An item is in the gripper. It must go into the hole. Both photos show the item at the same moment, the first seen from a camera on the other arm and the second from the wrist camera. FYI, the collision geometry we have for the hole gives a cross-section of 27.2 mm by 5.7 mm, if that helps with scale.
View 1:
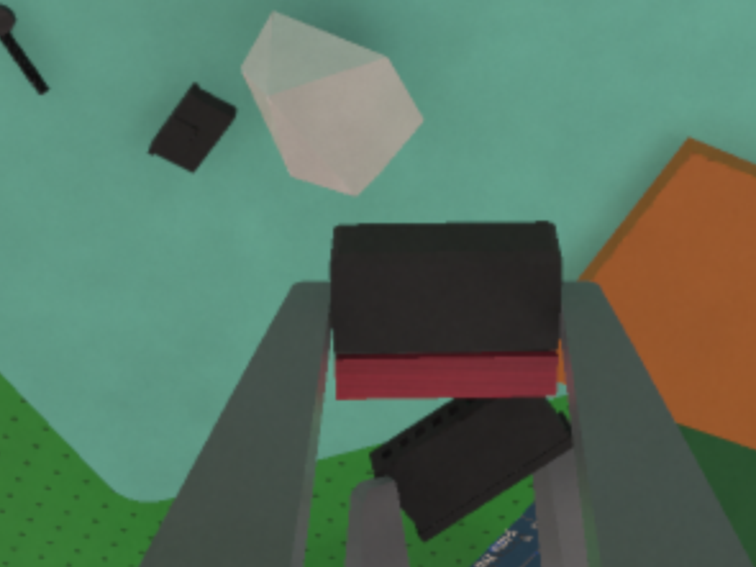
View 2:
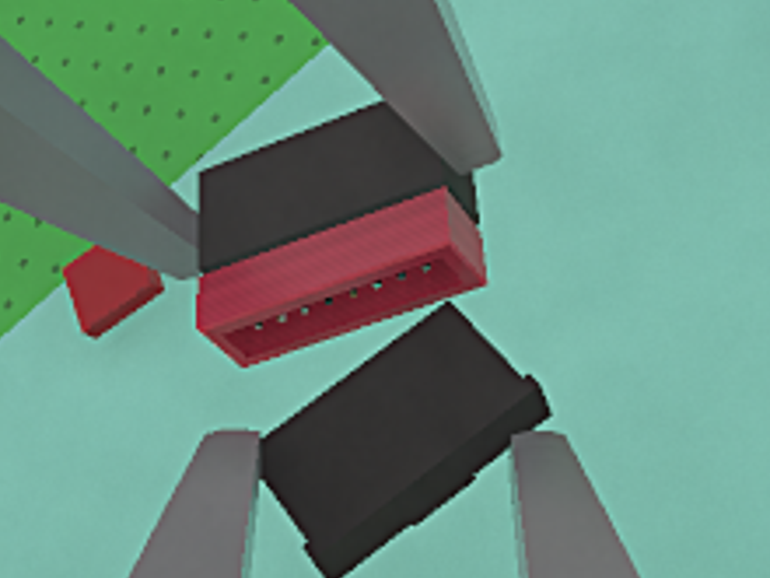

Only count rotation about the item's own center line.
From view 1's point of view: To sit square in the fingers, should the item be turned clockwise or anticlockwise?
Anticlockwise
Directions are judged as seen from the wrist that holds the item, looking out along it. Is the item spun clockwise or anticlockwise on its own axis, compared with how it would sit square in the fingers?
Anticlockwise
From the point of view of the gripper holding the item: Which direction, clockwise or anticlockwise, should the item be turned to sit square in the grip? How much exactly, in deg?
20° clockwise
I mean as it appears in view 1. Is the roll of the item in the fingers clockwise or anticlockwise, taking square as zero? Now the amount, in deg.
20° clockwise
